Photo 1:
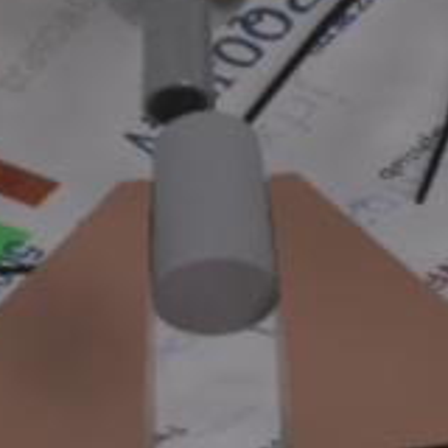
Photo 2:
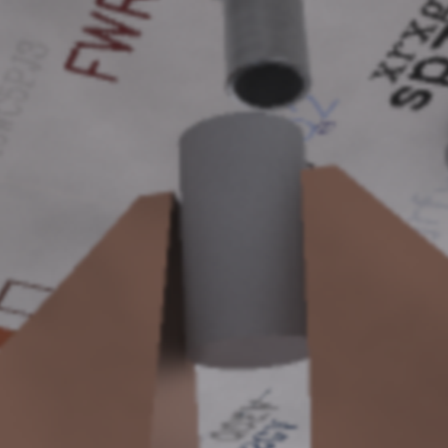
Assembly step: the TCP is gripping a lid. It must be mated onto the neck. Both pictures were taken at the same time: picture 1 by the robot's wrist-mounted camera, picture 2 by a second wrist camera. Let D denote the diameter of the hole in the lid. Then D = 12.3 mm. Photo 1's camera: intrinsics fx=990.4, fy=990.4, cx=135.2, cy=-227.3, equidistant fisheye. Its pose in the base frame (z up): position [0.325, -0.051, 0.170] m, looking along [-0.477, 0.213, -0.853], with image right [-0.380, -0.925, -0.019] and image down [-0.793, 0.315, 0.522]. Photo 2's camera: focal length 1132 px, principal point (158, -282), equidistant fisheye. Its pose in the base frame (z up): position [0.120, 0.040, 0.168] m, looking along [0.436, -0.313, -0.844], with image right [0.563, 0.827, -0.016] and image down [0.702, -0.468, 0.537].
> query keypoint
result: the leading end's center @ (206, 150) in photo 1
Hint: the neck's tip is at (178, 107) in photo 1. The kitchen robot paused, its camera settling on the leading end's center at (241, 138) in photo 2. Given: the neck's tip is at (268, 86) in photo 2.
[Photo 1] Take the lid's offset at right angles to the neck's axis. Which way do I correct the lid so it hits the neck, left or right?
left
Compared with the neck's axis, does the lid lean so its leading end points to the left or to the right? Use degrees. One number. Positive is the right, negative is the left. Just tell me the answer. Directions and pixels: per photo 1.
-1
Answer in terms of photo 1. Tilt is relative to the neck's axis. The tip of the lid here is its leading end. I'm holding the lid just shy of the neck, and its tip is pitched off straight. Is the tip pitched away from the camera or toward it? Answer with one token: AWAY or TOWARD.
AWAY
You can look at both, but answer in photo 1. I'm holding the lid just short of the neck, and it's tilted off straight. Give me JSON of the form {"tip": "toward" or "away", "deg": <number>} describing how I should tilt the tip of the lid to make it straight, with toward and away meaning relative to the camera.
{"tip": "toward", "deg": 11}
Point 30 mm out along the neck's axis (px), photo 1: (181, 287)
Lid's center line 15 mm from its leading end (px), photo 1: (211, 227)
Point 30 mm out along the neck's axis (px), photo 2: (282, 296)
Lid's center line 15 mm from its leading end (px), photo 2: (248, 253)
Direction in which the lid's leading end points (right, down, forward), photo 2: [-0.02, -0.68, 0.73]
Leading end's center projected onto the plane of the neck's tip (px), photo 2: (238, 89)
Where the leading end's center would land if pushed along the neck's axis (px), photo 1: (204, 108)
